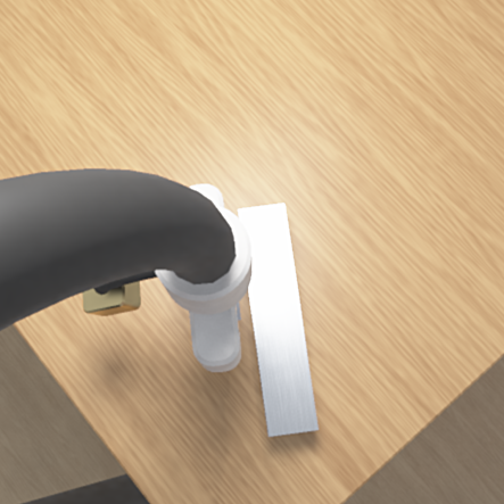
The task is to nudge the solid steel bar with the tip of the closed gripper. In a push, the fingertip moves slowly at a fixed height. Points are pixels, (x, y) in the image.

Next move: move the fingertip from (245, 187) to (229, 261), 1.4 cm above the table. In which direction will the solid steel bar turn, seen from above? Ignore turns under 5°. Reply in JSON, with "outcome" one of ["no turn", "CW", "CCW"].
{"outcome": "CCW"}
